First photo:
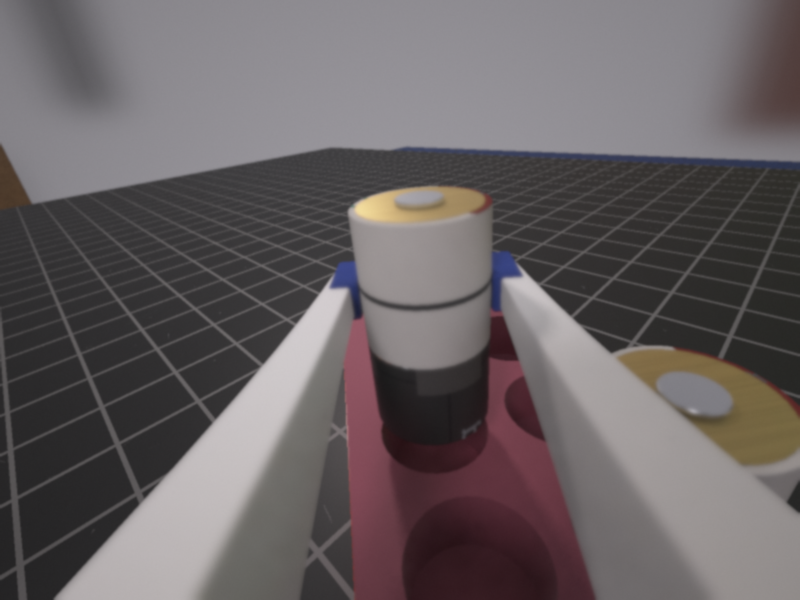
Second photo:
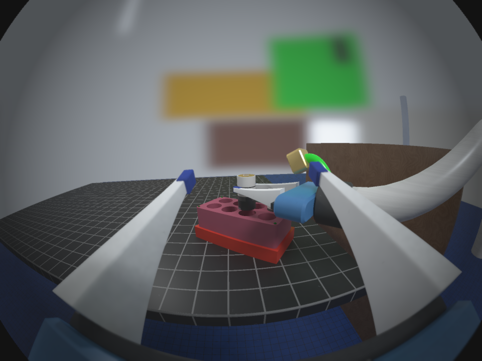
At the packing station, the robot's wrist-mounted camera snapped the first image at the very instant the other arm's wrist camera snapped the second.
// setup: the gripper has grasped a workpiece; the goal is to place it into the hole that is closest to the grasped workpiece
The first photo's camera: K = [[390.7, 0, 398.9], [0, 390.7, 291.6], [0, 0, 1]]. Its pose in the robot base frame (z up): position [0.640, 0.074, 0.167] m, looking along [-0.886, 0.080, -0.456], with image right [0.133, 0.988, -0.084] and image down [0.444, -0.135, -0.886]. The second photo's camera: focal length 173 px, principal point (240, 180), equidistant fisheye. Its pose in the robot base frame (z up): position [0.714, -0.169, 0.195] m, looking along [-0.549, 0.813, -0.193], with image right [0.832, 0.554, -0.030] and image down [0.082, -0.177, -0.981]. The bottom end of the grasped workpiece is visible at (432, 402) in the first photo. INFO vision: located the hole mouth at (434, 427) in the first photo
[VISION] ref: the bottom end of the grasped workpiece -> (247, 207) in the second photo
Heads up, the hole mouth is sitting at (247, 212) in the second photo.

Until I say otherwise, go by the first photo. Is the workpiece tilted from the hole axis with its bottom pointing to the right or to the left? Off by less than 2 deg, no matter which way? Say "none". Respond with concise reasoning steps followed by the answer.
Bottom at (432, 402)
50 mm back along its center line: (422, 246)
If it were straight, that would be at (423, 246)
The difference has a component of 1.0 px to the left
At about 4.12 px/mm, that's 1.0 / 4.12 = 0.2 mm
Its upper end leans asin(0.2 / 50) = 0° that way
Answer: none

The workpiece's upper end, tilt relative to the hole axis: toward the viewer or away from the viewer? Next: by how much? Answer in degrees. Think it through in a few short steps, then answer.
Bottom at (432, 402)
50 mm back along its center line: (422, 246)
If it were straight, that would be at (423, 246)
The difference has a component of 0.0 px toward the viewer
At about 1.47 px/mm, that's 0.0 / 1.47 = 0.0 mm
Its upper end leans asin(0.0 / 50) = 0° that way
Answer: 0 deg
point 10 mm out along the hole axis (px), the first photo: (432, 403)
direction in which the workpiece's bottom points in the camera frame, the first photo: [0.09, 0.89, 0.46]
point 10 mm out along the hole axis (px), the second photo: (247, 207)
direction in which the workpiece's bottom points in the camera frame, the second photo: [0.03, 0.98, 0.20]
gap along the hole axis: 10.3 mm
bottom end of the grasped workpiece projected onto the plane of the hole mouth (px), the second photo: (247, 212)
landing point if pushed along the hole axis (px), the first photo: (434, 427)
